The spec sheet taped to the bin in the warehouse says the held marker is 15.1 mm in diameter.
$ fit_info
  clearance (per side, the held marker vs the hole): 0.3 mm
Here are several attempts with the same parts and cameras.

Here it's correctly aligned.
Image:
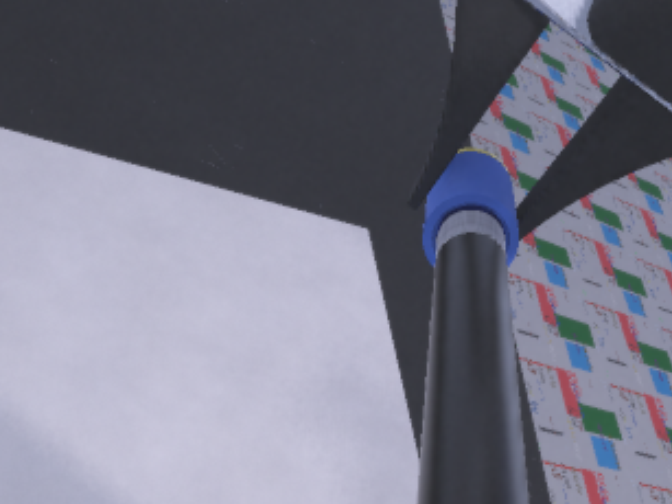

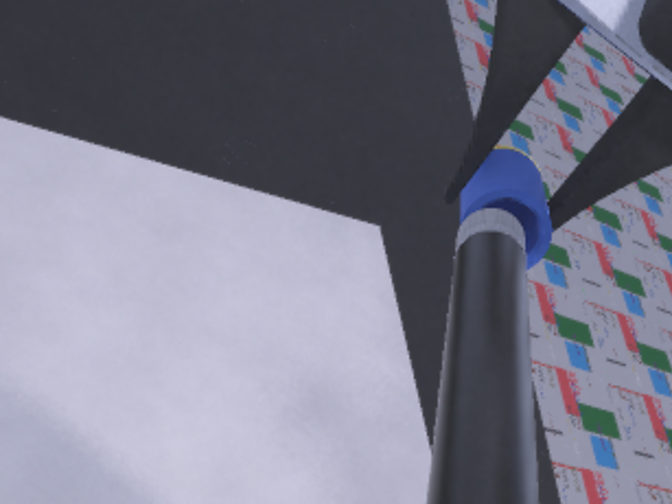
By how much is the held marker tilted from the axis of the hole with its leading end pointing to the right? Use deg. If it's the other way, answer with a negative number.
2

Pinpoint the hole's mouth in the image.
[506, 233]

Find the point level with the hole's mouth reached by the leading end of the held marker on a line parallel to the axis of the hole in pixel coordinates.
[490, 222]

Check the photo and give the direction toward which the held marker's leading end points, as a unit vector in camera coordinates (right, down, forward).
[0.04, -0.55, 0.83]

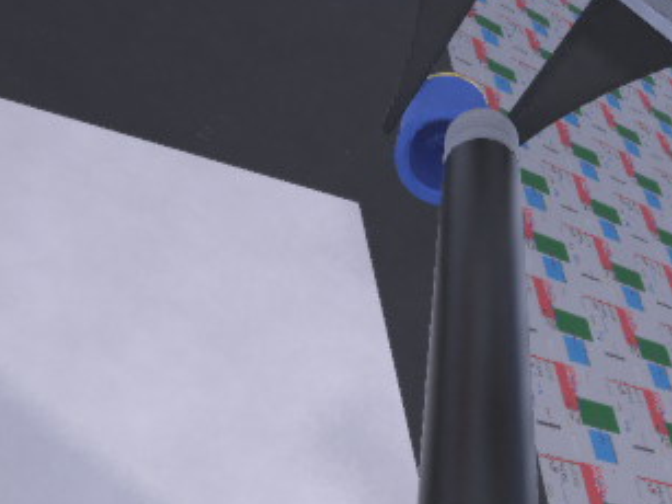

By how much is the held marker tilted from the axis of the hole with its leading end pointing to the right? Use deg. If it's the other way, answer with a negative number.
1

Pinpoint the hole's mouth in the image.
[443, 158]

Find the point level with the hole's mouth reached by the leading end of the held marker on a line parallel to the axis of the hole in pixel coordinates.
[481, 128]

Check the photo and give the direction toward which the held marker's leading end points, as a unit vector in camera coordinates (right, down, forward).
[0.02, -0.69, 0.72]

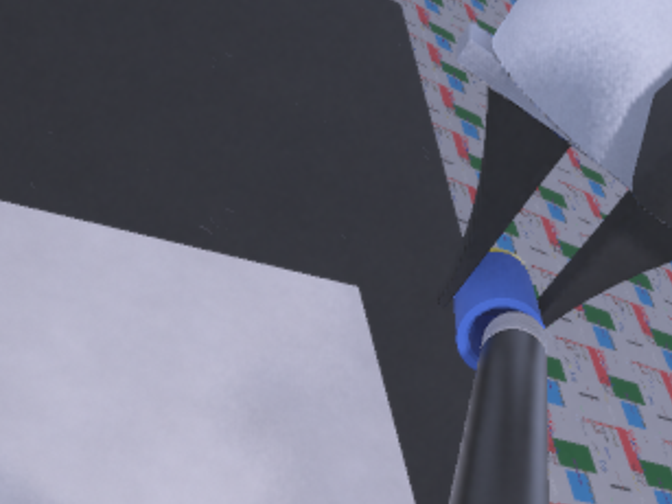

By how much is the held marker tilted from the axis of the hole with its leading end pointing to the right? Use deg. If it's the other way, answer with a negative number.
5

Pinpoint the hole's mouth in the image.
[500, 338]

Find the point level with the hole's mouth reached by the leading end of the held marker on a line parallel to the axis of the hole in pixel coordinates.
[512, 329]

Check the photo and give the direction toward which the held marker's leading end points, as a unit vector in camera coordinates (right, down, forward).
[0.08, -0.37, 0.92]

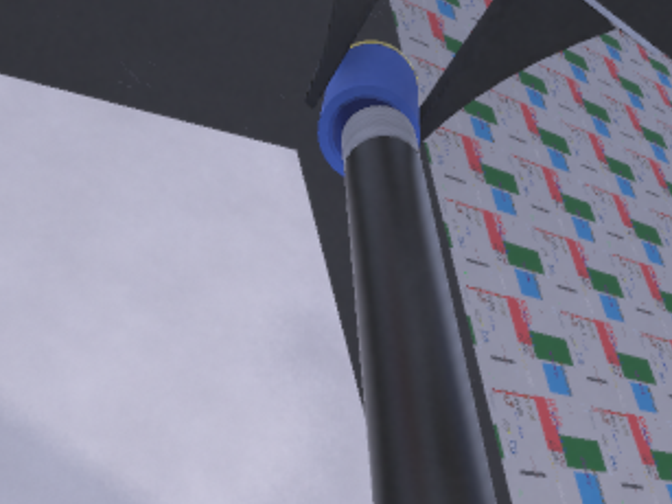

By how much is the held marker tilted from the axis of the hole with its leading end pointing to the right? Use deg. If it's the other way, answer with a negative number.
-6

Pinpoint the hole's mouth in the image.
[369, 136]

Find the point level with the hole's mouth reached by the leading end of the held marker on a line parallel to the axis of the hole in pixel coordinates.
[379, 125]

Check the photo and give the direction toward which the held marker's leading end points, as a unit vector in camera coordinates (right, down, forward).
[-0.15, -0.69, 0.71]

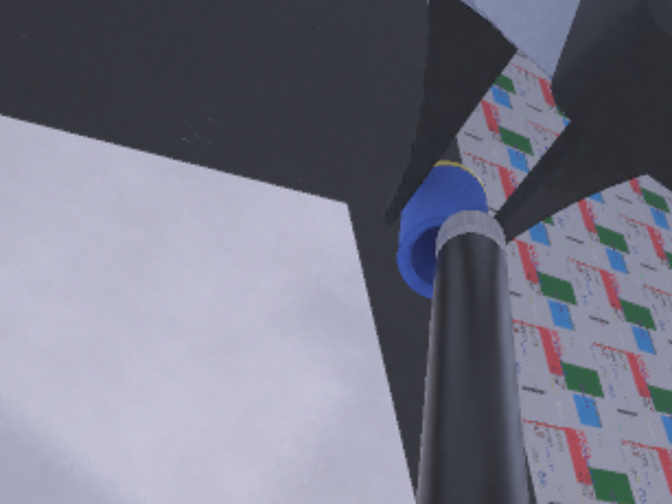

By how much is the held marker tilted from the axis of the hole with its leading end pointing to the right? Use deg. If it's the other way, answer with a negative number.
1

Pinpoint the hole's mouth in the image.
[444, 259]

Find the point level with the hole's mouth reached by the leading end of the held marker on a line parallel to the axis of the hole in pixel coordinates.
[470, 238]

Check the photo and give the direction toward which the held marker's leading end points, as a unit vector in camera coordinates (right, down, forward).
[0.00, -0.55, 0.84]

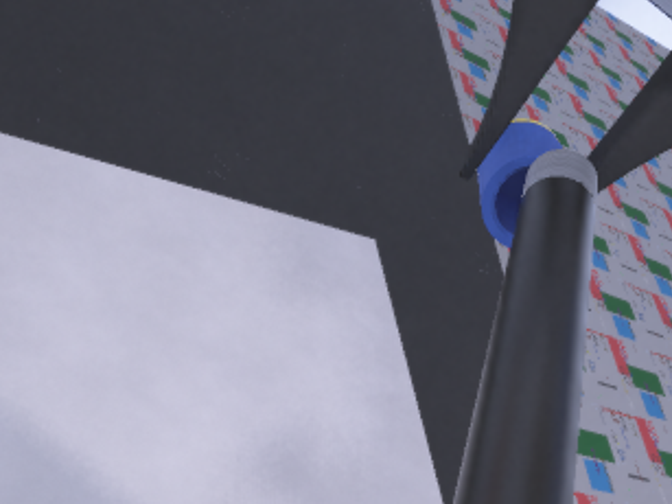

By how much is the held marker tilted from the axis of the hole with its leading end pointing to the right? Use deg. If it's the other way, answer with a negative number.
12

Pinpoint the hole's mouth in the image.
[531, 205]

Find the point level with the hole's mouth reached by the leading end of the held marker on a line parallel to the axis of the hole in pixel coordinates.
[561, 178]

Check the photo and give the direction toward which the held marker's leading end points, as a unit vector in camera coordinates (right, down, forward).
[0.15, -0.63, 0.76]

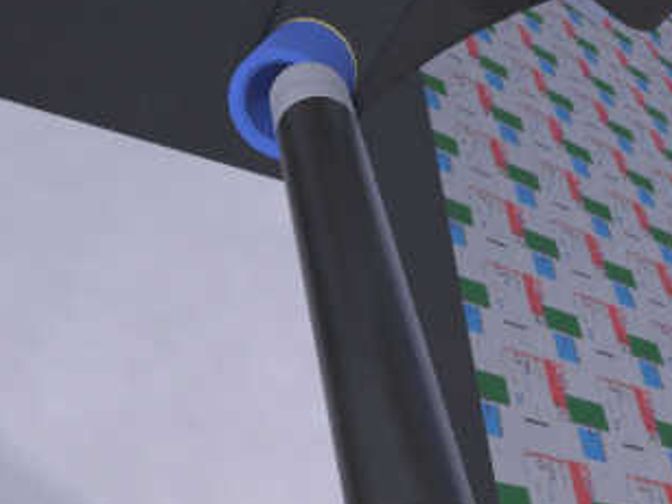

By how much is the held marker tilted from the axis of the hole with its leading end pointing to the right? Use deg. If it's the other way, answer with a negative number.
-14

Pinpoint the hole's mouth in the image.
[283, 106]

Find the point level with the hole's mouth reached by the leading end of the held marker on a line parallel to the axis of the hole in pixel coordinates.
[311, 93]

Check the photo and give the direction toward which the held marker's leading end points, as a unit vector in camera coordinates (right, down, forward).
[-0.25, -0.73, 0.64]
